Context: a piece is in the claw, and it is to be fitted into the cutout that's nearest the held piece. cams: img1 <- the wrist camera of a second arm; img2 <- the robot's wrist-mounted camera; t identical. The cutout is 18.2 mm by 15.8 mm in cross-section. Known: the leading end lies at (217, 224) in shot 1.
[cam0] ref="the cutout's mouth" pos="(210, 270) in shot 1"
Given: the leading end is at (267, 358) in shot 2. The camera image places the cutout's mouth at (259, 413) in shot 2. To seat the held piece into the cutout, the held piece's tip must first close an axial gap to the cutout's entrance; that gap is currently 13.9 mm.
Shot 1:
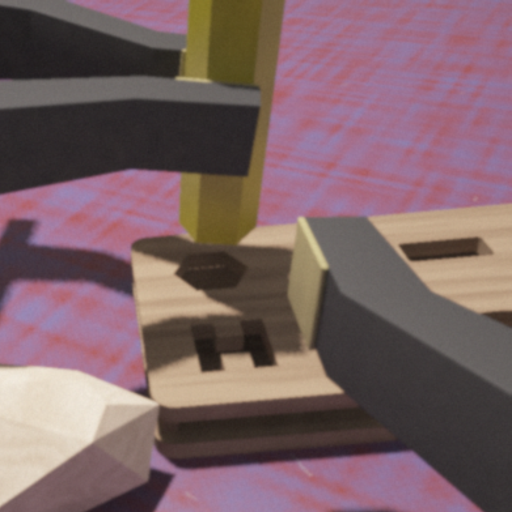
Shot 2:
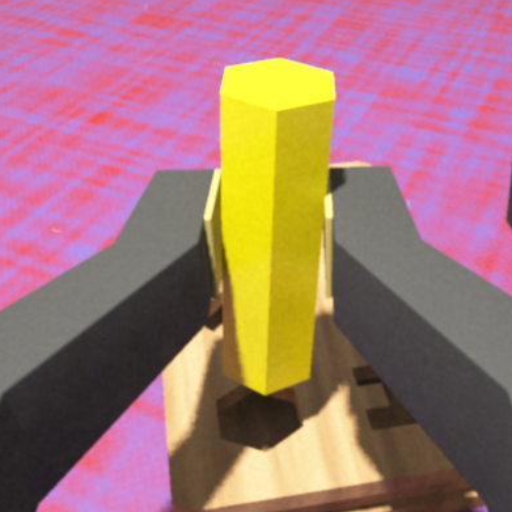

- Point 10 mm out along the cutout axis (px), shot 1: (211, 235)
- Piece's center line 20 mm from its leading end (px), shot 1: (224, 145)
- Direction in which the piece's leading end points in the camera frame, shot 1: [0.04, 0.76, 0.65]
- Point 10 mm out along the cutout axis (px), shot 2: (257, 378)
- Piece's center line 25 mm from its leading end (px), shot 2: (271, 246)
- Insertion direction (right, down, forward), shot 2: [0.01, 0.77, 0.64]
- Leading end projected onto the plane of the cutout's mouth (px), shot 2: (268, 407)
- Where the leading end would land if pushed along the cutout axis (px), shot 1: (216, 274)

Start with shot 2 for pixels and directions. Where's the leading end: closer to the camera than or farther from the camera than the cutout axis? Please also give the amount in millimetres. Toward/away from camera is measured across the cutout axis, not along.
1.2 mm farther

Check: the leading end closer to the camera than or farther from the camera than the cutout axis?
Farther

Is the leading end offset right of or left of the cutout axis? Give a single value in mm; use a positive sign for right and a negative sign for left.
2.0

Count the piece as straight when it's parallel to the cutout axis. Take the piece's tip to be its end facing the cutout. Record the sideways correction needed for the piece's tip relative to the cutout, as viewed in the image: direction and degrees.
Right, 3.2°

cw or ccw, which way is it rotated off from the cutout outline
cw

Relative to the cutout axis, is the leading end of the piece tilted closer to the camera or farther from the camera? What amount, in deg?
3.0 degrees closer

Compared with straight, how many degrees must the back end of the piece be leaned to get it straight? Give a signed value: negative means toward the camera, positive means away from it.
-3.0°

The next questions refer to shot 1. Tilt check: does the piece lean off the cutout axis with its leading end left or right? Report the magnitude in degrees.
3.2 degrees left

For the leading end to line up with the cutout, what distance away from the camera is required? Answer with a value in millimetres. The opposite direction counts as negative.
1.9

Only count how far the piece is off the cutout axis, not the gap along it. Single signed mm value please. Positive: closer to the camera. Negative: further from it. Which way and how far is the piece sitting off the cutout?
1.9
